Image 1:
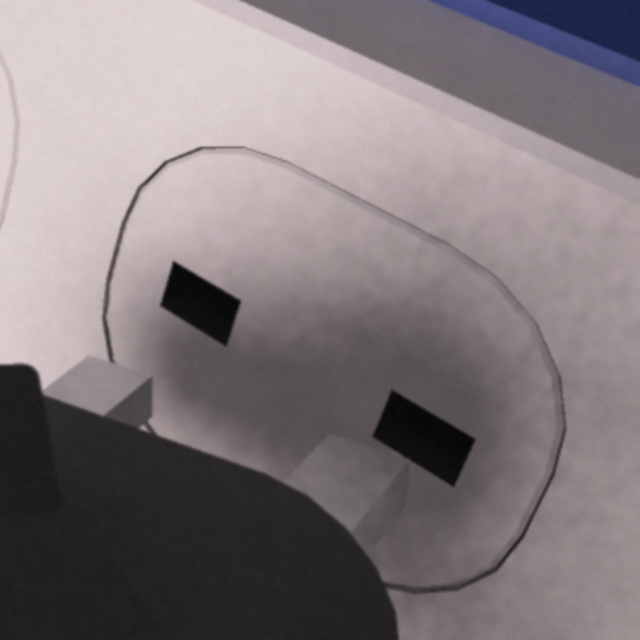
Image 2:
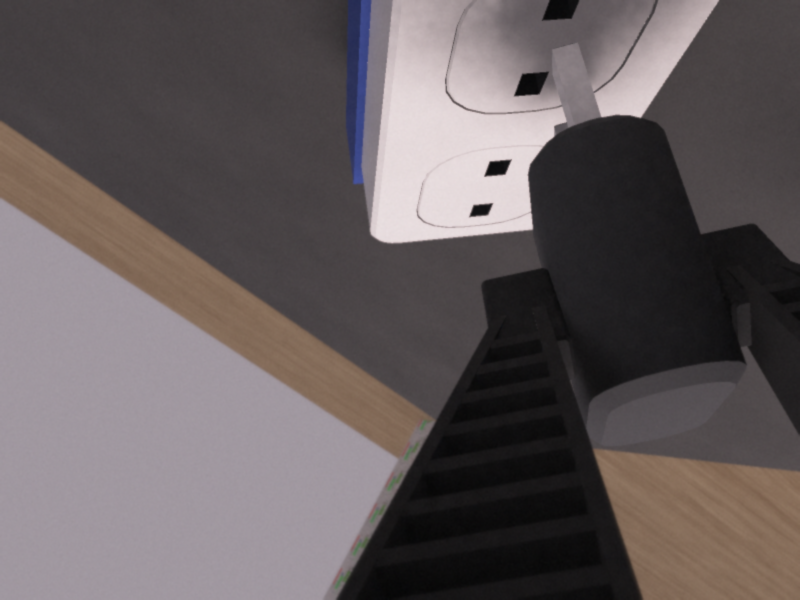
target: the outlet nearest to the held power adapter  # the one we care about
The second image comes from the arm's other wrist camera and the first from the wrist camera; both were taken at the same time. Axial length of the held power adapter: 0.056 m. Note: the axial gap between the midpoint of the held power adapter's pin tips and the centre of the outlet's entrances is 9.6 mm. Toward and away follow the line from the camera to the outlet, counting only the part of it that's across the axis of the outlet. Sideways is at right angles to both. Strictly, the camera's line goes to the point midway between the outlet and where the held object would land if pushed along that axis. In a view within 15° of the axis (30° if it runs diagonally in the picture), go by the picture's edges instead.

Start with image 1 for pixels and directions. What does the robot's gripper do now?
Swing the held power adapter's back end 4° toward the top of the picture, pivoting on its tip. Roll it 15° clockwise, as seen from its back end. Shift the held power adapter 1.4 mm toward the viewer. Then guide it straight in.
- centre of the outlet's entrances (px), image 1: (305, 367)
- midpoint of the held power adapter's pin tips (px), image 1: (239, 422)
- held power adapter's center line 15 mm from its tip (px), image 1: (141, 515)
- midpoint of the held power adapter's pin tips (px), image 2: (564, 96)
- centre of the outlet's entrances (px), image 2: (545, 47)
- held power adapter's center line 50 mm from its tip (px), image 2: (649, 377)
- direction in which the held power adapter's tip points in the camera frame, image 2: [-0.17, -0.91, 0.37]
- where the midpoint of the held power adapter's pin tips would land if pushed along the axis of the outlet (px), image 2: (552, 48)
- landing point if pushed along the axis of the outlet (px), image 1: (297, 377)
